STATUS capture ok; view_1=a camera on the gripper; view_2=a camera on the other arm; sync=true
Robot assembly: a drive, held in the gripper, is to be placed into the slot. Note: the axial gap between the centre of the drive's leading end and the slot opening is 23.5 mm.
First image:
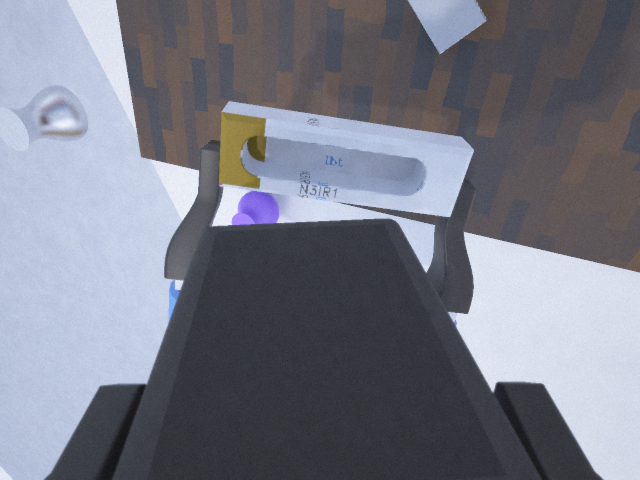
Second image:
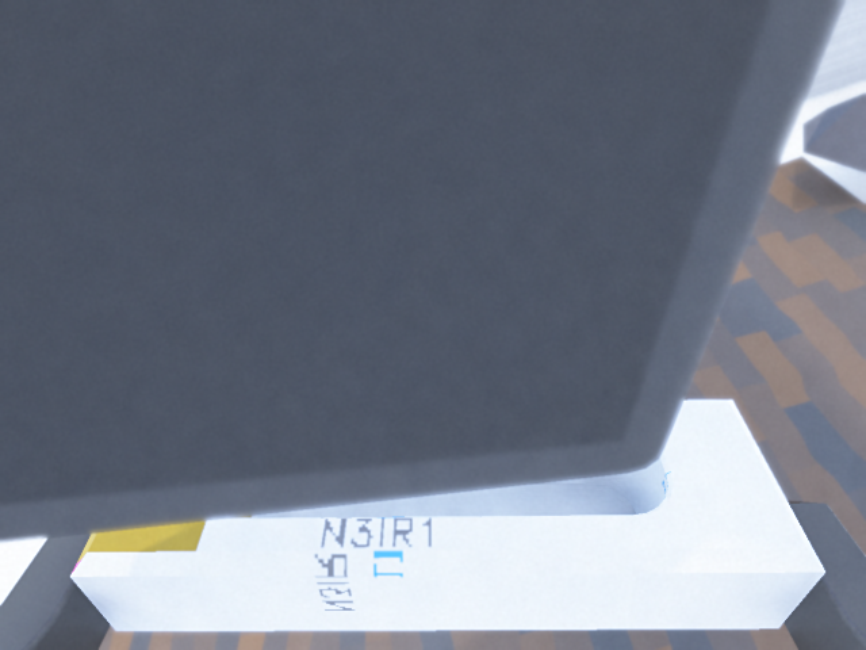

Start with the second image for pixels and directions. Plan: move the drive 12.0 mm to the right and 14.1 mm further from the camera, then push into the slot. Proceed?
No. Tilt the drive's rear end 4° to the left and 3° nearer to the camera, pivoting on its leading end. Twist it 9° clockwise, as seen from its rear end. Then make that move, and guide it straight in.
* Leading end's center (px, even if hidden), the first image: (301, 239)
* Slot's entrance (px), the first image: (335, 167)
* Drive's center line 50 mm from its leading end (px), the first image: (311, 350)
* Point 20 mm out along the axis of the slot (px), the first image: (338, 192)
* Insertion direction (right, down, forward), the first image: [-0.01, -0.52, 0.85]
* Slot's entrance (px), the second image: (416, 465)
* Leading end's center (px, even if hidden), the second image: (291, 451)
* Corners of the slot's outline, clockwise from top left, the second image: (189, 425), (647, 421), (681, 512), (152, 516)
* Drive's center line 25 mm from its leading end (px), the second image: (243, 148)
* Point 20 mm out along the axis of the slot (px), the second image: (409, 350)
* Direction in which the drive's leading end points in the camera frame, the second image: [-0.03, 0.80, 0.59]
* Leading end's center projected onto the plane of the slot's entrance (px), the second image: (329, 589)
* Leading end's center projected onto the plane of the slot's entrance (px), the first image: (302, 206)
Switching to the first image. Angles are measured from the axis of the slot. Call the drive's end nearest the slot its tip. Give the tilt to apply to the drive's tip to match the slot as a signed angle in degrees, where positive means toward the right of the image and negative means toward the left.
+4°
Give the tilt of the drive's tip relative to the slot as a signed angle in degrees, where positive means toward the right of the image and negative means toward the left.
-4°
